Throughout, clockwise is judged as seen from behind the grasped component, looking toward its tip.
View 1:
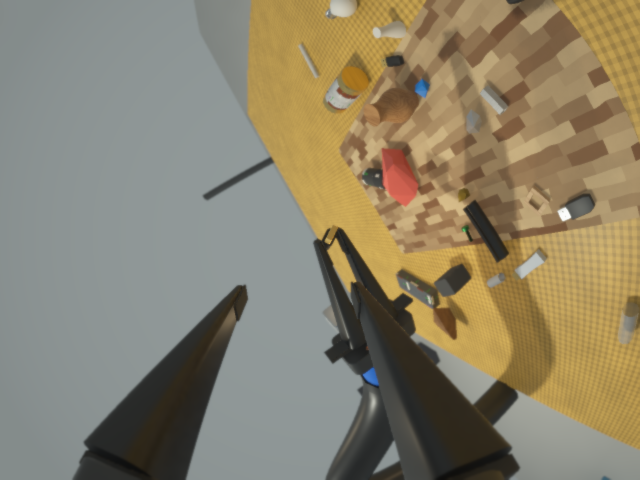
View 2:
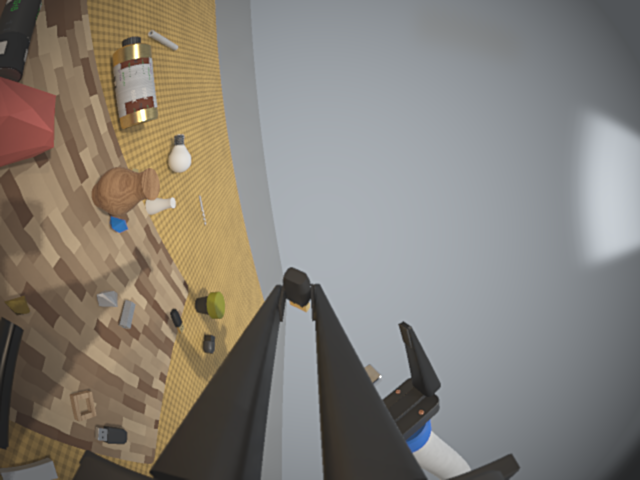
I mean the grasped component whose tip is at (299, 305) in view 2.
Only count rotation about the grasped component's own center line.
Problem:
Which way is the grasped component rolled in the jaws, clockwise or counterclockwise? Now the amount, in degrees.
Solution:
Clockwise, 29.5 degrees
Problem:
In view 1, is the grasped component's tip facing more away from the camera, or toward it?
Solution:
Toward
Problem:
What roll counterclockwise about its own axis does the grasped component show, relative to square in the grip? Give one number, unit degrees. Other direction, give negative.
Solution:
-29.5
